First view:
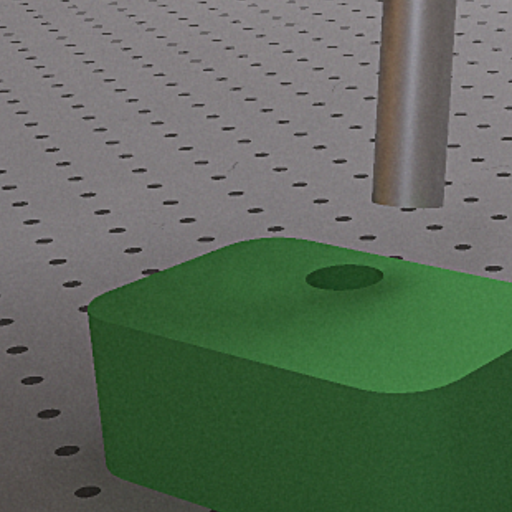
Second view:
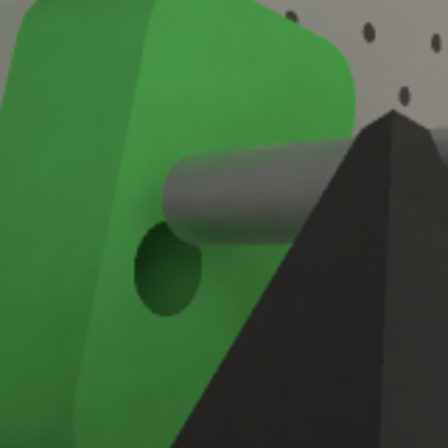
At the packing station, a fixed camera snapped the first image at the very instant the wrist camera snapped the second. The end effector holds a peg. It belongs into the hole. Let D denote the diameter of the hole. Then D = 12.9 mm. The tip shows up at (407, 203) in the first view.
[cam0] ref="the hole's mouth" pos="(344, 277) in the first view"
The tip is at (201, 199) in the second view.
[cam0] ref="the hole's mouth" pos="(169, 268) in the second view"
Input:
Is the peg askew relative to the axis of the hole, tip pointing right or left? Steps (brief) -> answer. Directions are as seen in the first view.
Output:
Tip at (407, 203)
30 mm back along its center line: (418, 20)
If it were straight, that would be at (399, 22)
The difference has a component of 20.1 px right
At about 6.24 px/mm, that's 20.1 / 6.24 = 3.2 mm
Its tail end leans asin(3.2 / 30) = 6° that way, so its tip points left
Final answer: Left

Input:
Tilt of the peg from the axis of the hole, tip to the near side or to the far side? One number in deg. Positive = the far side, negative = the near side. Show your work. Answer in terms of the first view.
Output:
If it were straight, the peg would be seen about 73° from end-on
It's seen about 83° from end-on
Its tail end leans 83 - 73 = 10° to the far side, so its tip points to the near side
Final answer: -10
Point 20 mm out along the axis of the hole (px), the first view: (337, 160)
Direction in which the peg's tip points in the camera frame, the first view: [-0.08, 0.98, 0.18]
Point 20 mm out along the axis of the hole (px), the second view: (281, 270)
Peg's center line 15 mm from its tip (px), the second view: (273, 194)
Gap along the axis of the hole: 11.8 mm
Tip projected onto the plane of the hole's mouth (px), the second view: (135, 200)
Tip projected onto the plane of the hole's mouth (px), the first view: (410, 270)

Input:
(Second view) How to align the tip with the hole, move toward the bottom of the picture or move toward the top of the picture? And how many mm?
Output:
Down, 9.1 mm

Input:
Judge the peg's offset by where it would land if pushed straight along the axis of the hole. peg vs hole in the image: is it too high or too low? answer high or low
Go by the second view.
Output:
high
